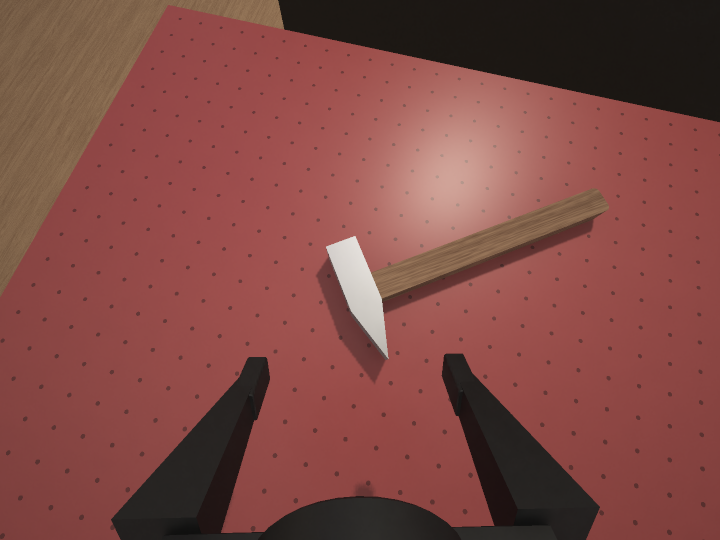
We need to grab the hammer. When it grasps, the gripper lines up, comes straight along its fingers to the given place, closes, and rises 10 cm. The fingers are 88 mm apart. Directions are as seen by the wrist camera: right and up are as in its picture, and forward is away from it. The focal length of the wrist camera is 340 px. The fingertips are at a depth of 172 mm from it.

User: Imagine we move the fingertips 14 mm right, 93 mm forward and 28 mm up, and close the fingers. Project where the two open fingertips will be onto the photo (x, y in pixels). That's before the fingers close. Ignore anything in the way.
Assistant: (319, 298) and (431, 296)

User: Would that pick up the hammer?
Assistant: No.
